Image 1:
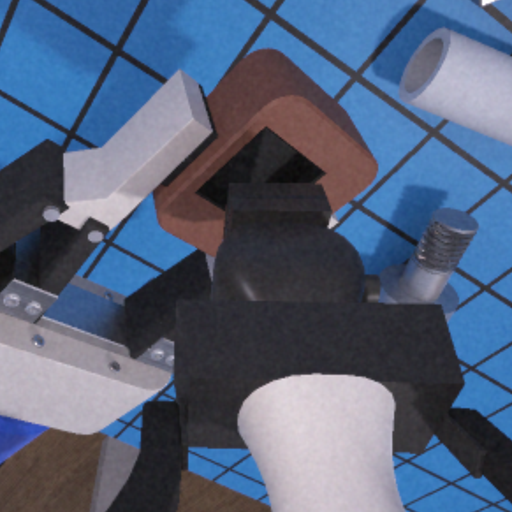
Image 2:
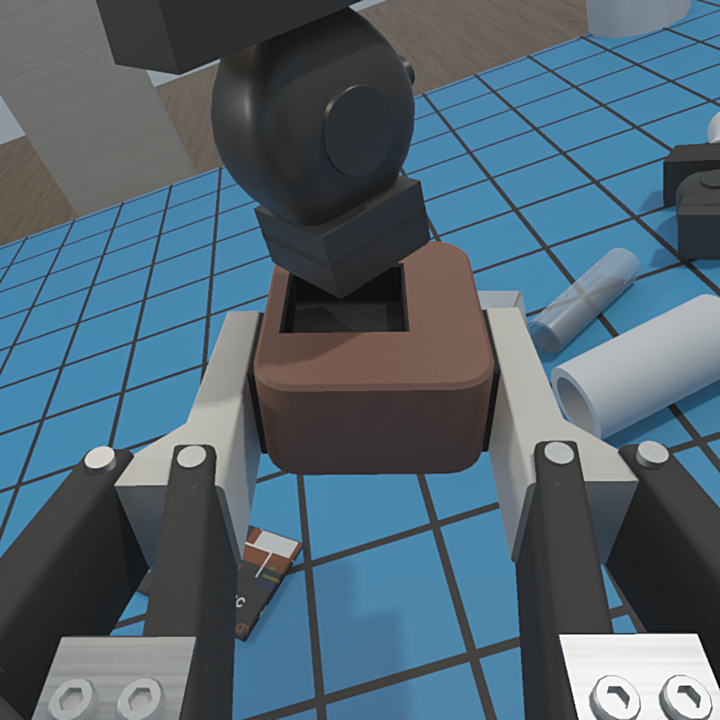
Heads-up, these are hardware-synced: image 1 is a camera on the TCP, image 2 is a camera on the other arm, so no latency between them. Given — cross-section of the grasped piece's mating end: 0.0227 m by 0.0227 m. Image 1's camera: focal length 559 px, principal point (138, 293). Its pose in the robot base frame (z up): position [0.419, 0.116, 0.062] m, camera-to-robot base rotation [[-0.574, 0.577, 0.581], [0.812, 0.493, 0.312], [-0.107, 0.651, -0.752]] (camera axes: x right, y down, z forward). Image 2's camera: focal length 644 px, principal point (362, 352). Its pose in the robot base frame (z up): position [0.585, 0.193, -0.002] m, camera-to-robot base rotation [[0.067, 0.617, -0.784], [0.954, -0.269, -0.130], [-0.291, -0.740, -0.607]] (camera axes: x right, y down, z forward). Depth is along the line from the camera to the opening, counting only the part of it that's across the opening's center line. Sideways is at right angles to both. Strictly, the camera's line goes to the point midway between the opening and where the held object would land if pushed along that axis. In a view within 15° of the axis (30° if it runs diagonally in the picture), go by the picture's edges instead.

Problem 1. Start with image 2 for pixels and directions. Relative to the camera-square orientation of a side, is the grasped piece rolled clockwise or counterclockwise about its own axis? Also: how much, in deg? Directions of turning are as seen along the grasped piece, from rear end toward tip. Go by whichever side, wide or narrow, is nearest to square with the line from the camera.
31° counterclockwise

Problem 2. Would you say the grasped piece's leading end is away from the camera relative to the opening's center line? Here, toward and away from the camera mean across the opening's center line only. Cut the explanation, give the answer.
No

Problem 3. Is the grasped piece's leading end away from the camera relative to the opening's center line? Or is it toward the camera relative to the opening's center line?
Toward

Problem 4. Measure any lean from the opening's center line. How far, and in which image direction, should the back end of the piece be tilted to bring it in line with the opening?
11° to the right

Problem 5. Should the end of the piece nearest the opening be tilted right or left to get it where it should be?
left

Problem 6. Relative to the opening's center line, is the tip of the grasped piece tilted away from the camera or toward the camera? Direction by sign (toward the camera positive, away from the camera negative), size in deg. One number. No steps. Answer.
+2

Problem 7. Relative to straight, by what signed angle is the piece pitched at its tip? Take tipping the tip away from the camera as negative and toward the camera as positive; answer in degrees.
+2°

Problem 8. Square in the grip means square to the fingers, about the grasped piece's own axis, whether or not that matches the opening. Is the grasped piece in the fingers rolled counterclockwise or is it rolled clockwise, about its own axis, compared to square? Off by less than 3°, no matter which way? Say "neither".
neither
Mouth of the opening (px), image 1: (260, 183)
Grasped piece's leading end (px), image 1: (267, 218)
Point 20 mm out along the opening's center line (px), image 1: (280, 235)
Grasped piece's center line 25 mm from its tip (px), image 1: (282, 282)
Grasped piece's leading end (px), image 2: (350, 255)
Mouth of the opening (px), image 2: (345, 295)
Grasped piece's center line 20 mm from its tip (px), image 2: (324, 158)
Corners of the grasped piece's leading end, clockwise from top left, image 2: (277, 265), (358, 218), (427, 243), (341, 299)
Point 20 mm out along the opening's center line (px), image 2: (341, 208)
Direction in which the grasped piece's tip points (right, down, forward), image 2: [0.22, 0.77, 0.60]
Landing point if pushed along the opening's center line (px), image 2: (352, 301)
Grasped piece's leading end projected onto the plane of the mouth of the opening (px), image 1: (257, 190)

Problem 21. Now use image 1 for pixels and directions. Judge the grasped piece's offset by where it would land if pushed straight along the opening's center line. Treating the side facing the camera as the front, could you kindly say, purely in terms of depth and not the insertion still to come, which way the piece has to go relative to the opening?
Toward the front

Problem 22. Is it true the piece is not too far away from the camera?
No
